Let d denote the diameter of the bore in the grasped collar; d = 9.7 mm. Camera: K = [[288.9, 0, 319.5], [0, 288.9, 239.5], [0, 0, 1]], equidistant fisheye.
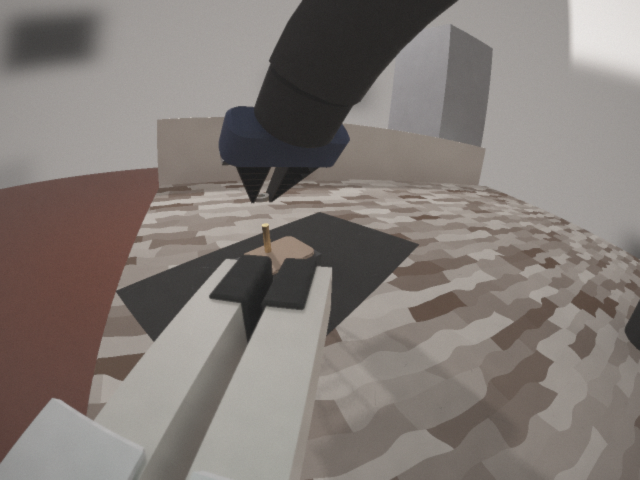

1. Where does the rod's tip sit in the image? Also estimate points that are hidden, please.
(265, 225)
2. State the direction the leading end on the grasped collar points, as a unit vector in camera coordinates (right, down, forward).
[0.01, 0.87, 0.49]
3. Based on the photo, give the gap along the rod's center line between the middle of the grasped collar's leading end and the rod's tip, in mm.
29.1 mm
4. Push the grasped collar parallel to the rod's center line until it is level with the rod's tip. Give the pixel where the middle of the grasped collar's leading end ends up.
(263, 223)
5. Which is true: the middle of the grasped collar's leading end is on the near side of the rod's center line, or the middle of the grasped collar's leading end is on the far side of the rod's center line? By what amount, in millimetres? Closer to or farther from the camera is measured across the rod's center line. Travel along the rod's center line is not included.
Unclear from this view: probably between 0.0 mm and 11.0 mm to the far side. A closer look or another angle would help.
